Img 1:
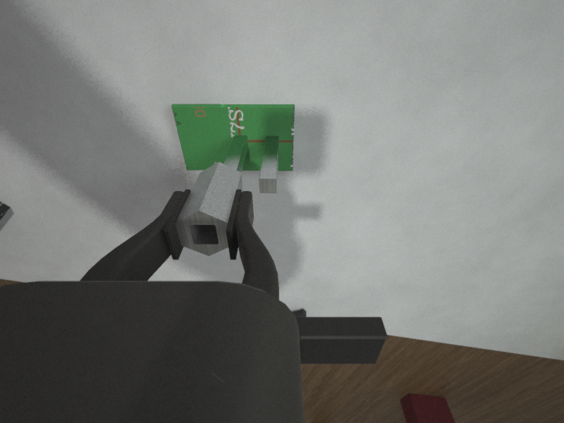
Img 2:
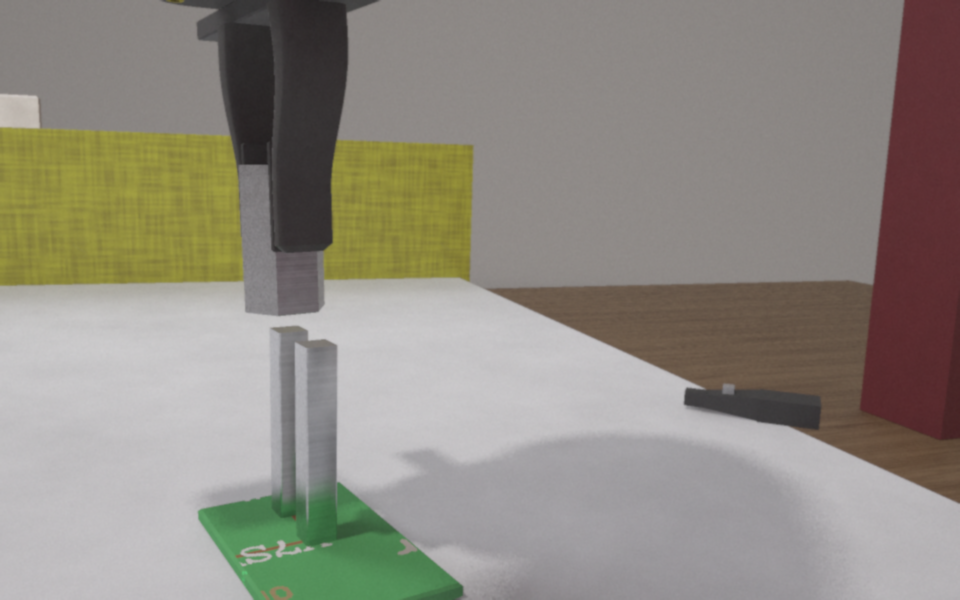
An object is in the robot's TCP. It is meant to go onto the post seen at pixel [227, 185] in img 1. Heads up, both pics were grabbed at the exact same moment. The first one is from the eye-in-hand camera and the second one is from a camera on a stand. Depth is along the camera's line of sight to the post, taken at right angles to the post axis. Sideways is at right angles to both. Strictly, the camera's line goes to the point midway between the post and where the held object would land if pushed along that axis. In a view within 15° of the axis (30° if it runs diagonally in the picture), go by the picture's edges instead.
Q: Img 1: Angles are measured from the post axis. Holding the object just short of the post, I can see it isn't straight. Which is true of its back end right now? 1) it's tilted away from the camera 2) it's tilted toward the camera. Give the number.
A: 2

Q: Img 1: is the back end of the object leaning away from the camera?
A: no

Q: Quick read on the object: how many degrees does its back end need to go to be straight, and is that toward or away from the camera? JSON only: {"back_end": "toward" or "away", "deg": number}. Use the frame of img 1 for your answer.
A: {"back_end": "away", "deg": 2}

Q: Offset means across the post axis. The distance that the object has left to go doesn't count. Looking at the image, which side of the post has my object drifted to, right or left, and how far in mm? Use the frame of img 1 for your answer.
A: Left, 3 mm

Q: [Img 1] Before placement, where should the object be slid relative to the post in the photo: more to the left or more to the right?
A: It should be slid more to the right.

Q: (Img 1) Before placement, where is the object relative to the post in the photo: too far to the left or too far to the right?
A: It's too far to the left.

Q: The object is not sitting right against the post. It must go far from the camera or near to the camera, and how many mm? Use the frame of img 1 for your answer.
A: Far from the camera, by 8 mm.

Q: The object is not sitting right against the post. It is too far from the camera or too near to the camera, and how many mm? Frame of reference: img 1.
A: Too near to the camera, by 8 mm.

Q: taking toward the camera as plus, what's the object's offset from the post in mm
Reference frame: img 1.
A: +8 mm
